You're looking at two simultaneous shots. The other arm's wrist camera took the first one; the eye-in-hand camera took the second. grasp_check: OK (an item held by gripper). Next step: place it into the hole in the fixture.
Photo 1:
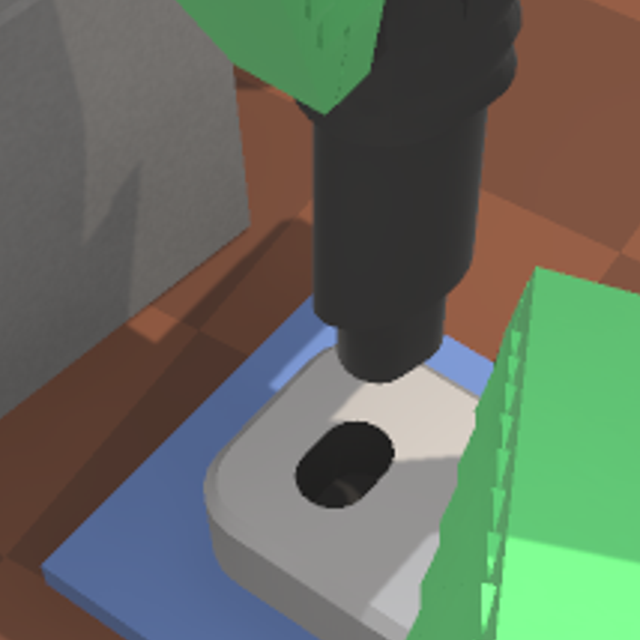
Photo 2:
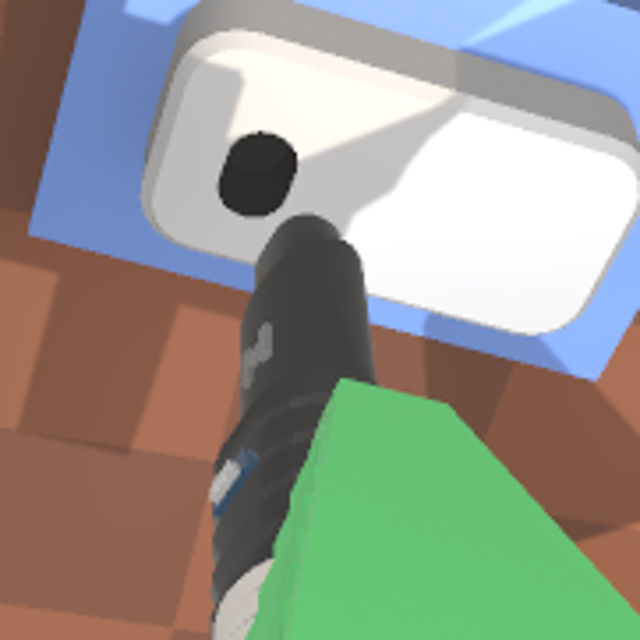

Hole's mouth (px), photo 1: (344, 464)
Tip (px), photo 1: (390, 346)
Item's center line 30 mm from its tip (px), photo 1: (405, 55)
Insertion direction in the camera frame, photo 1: [-0.01, 0.54, 0.84]
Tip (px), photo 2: (297, 256)
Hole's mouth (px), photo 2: (257, 175)
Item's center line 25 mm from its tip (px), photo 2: (308, 427)
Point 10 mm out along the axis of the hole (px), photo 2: (256, 234)
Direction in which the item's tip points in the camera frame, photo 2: [-0.04, -0.62, 0.79]
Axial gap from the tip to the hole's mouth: 16 mm
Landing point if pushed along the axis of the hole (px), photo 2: (296, 158)
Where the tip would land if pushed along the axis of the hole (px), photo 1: (392, 459)

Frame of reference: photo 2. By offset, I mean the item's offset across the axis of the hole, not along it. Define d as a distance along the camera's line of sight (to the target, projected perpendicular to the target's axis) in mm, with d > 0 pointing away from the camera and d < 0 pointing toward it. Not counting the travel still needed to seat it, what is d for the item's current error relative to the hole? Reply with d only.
-2

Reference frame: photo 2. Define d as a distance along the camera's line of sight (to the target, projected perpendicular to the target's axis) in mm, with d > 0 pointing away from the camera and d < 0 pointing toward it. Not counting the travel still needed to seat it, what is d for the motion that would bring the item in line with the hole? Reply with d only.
2

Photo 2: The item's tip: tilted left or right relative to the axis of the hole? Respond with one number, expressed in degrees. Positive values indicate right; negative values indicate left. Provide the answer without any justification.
-1

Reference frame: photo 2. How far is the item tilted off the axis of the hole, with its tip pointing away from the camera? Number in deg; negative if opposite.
4

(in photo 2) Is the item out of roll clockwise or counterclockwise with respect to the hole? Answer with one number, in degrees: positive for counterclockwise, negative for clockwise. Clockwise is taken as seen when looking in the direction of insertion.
-12

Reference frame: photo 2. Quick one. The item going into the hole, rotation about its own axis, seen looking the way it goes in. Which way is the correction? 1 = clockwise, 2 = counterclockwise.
2

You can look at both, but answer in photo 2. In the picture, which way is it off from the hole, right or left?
right

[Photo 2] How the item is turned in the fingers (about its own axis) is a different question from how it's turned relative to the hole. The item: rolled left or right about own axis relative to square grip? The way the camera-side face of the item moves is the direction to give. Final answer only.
Right
